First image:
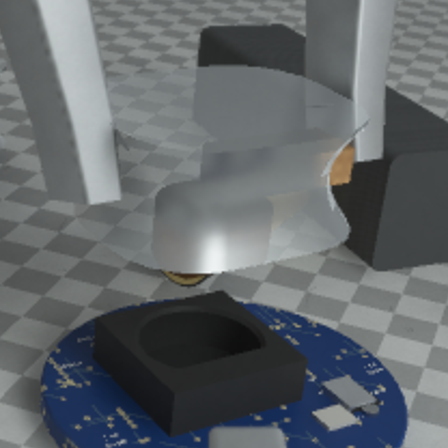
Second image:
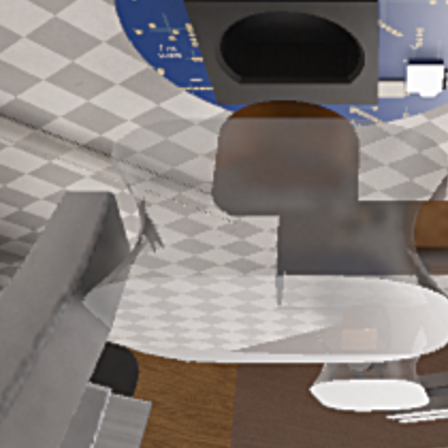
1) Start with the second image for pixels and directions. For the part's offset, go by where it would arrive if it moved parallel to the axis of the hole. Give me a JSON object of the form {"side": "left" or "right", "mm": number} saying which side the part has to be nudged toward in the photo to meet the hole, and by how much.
{"side": "left", "mm": 1.0}
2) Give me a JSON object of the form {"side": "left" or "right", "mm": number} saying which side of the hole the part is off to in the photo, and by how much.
{"side": "right", "mm": 1.0}
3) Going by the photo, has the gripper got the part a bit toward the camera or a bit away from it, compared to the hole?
A bit toward the camera, 2.3 mm.
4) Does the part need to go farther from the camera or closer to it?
Farther from the camera, by 2.3 mm.
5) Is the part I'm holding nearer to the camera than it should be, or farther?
It's nearer than it should be.
